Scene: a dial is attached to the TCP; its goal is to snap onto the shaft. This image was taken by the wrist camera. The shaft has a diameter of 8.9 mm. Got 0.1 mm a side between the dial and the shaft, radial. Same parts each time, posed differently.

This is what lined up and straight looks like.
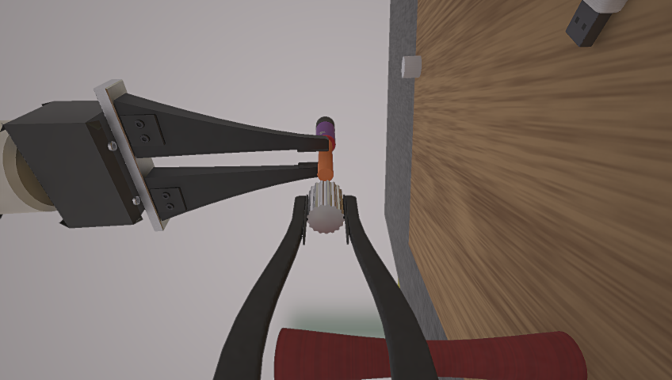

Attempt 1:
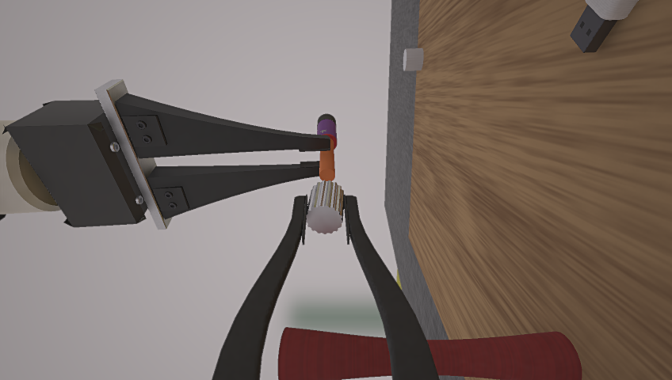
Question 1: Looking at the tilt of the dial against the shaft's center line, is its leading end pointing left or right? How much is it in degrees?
right, 5.1 deg
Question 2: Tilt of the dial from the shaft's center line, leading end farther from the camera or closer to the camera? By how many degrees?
farther, 0.4 deg
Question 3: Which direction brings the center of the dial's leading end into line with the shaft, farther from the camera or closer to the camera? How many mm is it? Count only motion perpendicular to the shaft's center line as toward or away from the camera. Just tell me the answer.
farther, 1.4 mm
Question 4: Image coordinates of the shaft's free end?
(327,175)

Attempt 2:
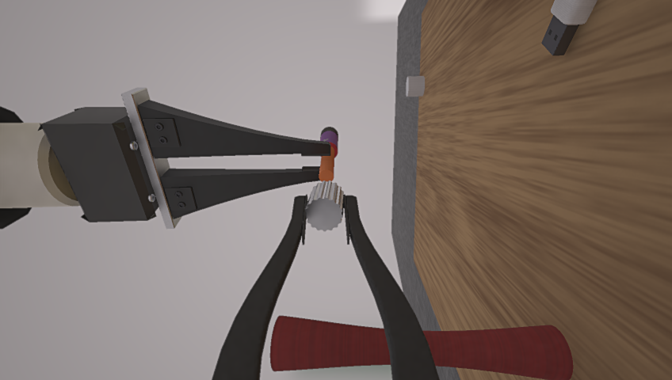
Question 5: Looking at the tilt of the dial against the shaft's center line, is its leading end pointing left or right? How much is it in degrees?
right, 3.4 deg
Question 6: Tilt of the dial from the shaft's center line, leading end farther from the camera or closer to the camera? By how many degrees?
farther, 5.7 deg
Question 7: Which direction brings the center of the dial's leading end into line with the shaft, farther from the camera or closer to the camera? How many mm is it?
farther, 3.9 mm
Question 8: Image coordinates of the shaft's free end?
(326,176)

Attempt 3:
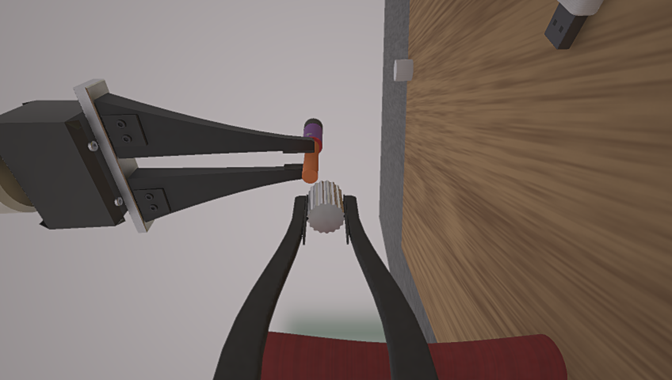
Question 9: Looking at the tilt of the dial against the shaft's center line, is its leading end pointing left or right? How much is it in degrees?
left, 0.8 deg
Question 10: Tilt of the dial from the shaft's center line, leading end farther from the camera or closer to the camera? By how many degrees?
farther, 1.6 deg
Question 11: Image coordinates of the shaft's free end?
(310,176)
